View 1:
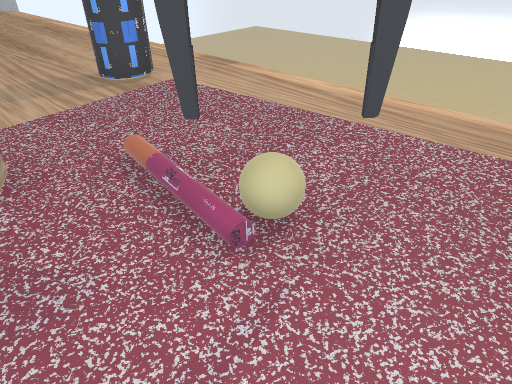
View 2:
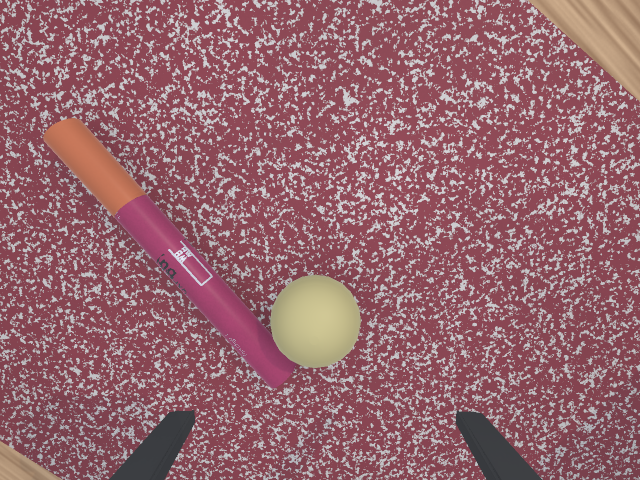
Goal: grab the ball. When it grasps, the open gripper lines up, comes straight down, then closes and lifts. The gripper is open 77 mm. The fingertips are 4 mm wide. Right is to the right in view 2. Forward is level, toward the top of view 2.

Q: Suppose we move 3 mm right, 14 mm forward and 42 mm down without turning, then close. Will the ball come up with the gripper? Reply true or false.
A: true

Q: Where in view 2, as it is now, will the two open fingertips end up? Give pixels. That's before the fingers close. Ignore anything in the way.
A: (237, 317) and (426, 317)

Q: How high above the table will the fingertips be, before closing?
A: 21 mm

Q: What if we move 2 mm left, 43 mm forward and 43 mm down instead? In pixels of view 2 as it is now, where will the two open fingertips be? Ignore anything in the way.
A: (223, 245) and (417, 244)

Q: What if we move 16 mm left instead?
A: (140, 416) and (400, 417)
